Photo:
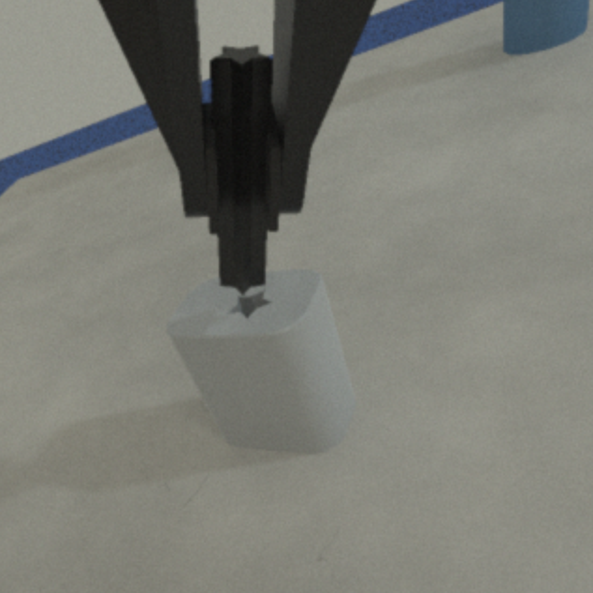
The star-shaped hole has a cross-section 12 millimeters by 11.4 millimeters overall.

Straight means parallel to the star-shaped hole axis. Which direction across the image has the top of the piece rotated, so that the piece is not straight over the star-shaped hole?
Right

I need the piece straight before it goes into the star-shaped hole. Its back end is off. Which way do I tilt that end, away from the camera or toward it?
Away from the camera.

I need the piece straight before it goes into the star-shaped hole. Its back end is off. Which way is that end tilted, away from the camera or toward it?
Toward the camera.

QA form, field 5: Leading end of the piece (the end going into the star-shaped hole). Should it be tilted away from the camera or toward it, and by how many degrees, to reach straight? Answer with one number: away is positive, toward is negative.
-12°

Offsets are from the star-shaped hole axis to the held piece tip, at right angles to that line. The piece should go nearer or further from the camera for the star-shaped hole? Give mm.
Further, 2.9 mm.

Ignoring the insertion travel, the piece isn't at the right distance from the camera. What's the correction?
Move it farther from the camera.

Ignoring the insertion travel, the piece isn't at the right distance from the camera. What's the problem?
It's too close to the camera.
